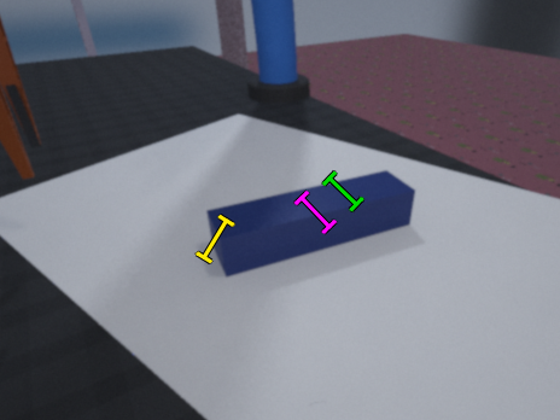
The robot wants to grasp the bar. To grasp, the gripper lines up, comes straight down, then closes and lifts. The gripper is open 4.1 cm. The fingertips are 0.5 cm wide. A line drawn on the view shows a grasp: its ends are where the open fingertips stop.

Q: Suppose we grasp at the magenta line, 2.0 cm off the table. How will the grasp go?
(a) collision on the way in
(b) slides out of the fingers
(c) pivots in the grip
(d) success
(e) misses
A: d
